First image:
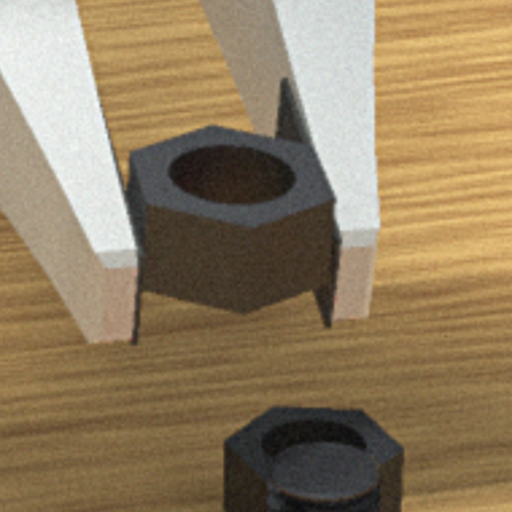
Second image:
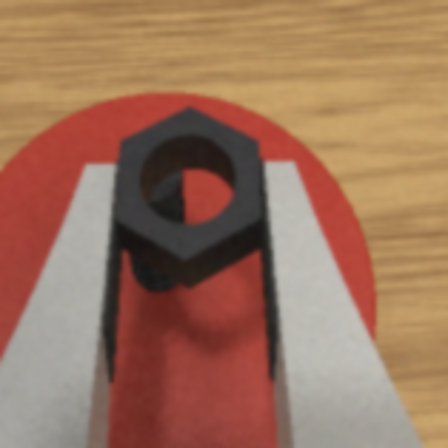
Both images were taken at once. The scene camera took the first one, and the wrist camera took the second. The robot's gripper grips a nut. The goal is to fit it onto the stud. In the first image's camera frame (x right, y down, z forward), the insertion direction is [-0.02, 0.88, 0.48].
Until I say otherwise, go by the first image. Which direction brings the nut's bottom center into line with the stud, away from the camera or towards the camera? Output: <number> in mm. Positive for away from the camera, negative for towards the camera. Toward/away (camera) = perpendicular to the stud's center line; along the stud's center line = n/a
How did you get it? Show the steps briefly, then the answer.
The first image: bottom at (225, 262), stud at (324, 467)
The second image: bottom at (192, 211), stud at (148, 170)
Let g be the gap along the axis, d the offset away from the first image's camera, and s the offset to the right in the first image
s ≈ -10.4 mm
In the first image it looks 20.8 mm out along the axis: 0.87 g + 0.49 d + 0.01 s = 20.8
In the second image it looks -6.4 mm out along the axis: 0.41 g - 0.85 d + 0.33 s = -6.4
Solving: g = 17.3 mm, d = 11.9 mm
Final answer: -11.9
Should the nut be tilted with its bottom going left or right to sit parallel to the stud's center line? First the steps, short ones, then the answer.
Bottom at (225, 262)
10 mm back along its center line: (232, 176)
If it were straight, that would be at (226, 174)
The difference has a component of 5.5 px right
At about 9.93 px/mm, that's 5.5 / 9.93 = 0.6 mm
Its top leans asin(0.6 / 10) = 3° that way, so its bottom points left
Final answer: Right
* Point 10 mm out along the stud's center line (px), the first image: (326, 381)
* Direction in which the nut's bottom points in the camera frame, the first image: [-0.07, 0.85, 0.52]
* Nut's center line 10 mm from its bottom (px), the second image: (187, 178)
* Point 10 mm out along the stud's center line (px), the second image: (145, 144)
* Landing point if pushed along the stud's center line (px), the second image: (193, 254)
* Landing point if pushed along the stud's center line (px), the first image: (223, 411)
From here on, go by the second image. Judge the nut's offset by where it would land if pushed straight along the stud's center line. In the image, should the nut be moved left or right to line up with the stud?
Left
